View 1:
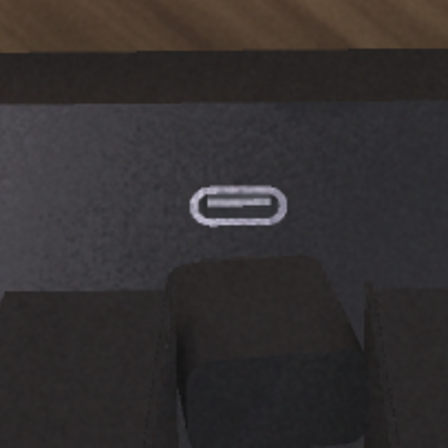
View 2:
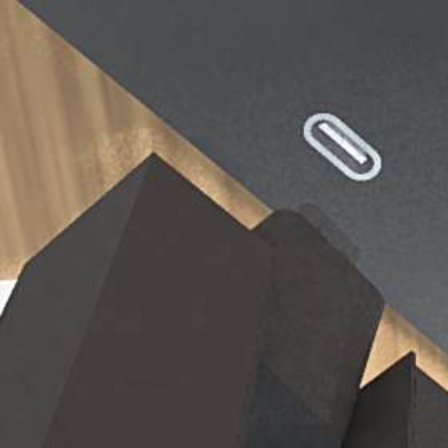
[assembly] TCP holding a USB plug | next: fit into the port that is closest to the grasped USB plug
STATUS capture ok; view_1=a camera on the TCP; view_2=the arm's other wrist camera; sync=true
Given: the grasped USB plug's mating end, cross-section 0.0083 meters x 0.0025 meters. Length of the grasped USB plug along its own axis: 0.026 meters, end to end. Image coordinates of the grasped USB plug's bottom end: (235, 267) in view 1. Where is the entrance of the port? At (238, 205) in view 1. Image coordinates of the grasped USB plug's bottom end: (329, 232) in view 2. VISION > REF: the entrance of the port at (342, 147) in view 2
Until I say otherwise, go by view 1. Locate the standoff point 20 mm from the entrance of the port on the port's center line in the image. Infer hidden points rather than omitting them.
(234, 302)
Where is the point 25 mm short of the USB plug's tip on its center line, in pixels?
(276, 394)
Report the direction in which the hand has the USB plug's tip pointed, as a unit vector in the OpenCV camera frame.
[-0.15, -0.15, 0.98]
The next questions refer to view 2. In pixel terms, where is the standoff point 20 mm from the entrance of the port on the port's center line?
(333, 256)
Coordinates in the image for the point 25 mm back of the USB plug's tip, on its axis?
(261, 398)
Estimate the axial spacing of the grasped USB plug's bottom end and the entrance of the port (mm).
15 mm
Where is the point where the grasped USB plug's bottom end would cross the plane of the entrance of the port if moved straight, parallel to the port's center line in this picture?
(337, 151)
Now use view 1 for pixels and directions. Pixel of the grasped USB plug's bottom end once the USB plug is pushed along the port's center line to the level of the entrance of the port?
(238, 198)
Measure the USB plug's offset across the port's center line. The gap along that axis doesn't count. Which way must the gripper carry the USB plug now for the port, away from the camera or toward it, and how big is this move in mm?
Away from the camera, 1 mm.
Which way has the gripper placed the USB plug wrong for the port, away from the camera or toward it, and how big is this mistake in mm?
Toward the camera, 1 mm.
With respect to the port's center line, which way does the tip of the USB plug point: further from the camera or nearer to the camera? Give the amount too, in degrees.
further, 6°
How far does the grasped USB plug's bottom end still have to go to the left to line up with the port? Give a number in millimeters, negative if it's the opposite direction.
0
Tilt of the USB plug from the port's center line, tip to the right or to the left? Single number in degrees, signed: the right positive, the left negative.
-8
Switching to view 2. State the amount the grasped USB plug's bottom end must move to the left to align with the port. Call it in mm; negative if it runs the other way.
-1
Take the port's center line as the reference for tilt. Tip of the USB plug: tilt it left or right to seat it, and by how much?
Left by 10°
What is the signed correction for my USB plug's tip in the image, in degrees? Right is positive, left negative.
-10°
